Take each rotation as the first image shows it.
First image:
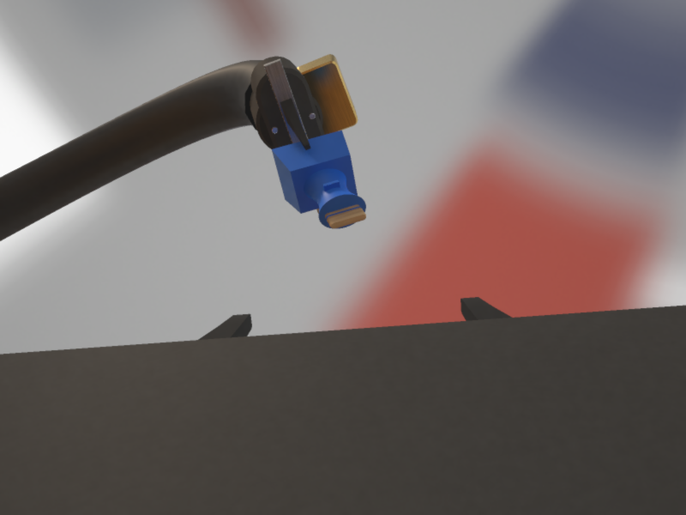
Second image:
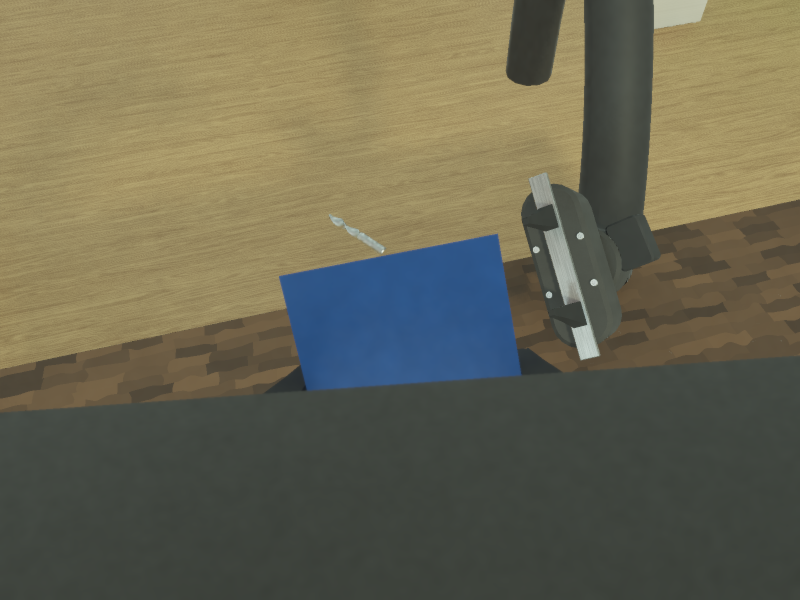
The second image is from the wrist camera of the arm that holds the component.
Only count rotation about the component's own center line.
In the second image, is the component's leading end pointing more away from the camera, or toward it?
away

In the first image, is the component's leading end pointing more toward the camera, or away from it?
toward

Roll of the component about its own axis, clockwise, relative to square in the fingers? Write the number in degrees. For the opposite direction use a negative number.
6
